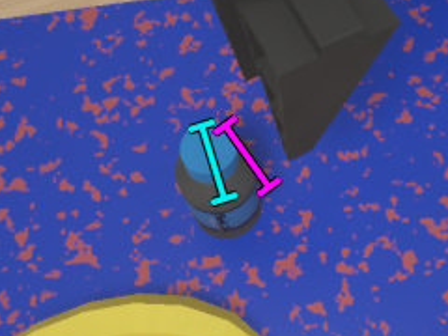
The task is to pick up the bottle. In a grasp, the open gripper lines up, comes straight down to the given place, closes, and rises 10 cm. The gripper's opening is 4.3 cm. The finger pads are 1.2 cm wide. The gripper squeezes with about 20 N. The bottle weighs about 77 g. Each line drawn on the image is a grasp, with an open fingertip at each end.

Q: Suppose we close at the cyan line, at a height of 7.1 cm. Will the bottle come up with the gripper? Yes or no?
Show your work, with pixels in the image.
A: Open fingertips: (201, 125) and (224, 198)
Way in: clear.
The fingers overlap it by 1.8 cm from their tips.
Width at the pads: 3.1 cm
Once gripped, the pads press on it about 30° from head-on.
Weight: about 77 g
Center of mass: (220, 182), 0.0 cm horizontally from the middle of where it's gripped
The pads can hold that.
Answer: Yes
